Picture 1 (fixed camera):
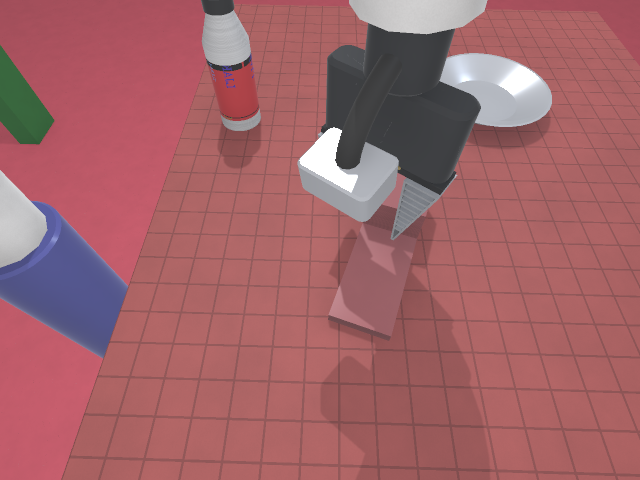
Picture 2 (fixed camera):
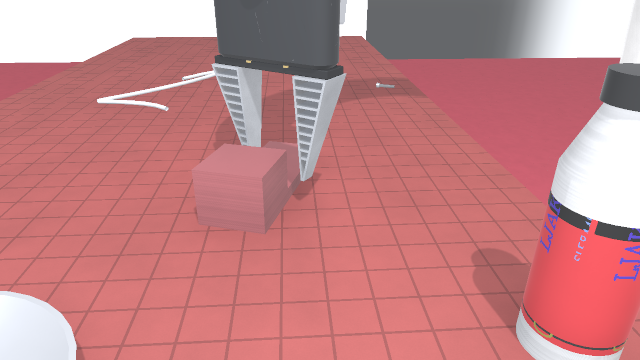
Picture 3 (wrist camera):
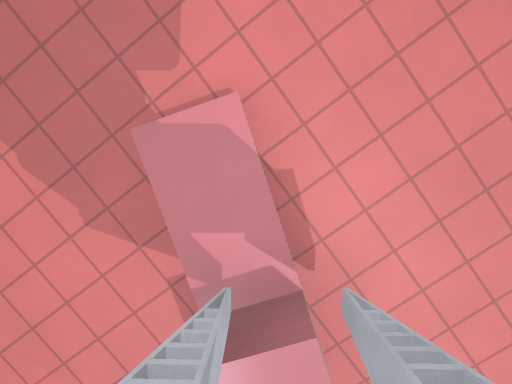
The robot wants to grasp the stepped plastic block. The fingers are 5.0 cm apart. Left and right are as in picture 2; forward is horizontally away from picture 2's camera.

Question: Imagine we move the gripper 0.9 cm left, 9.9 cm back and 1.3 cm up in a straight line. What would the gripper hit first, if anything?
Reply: The stepped plastic block
